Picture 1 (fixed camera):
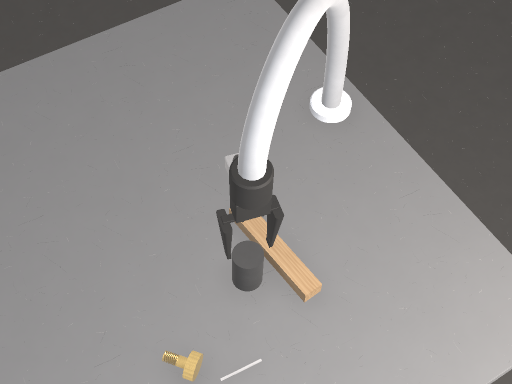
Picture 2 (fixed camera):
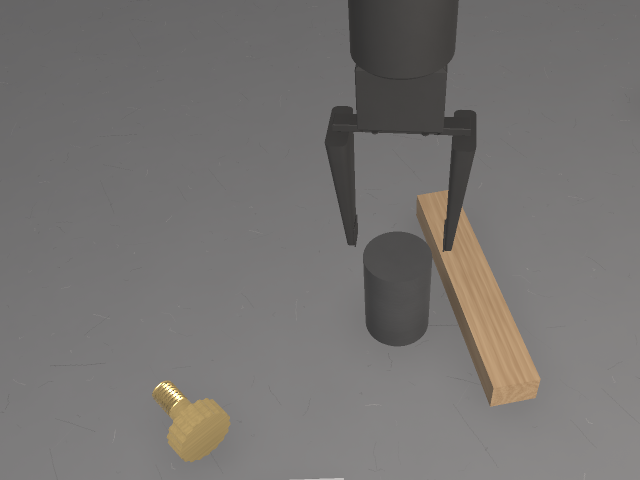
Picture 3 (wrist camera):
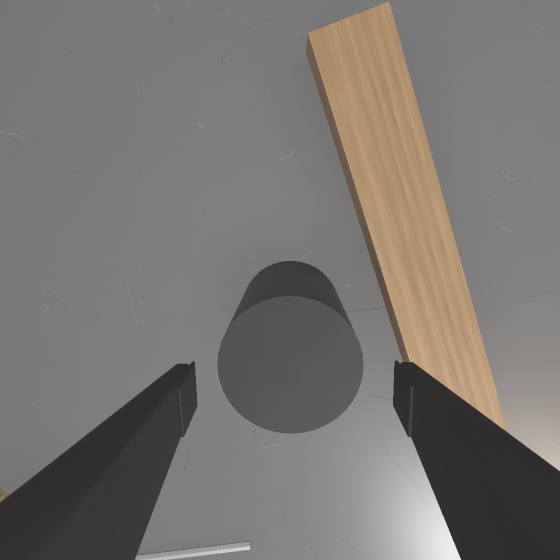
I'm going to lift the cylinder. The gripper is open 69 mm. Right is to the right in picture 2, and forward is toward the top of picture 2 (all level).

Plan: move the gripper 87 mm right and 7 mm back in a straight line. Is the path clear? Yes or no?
Yes
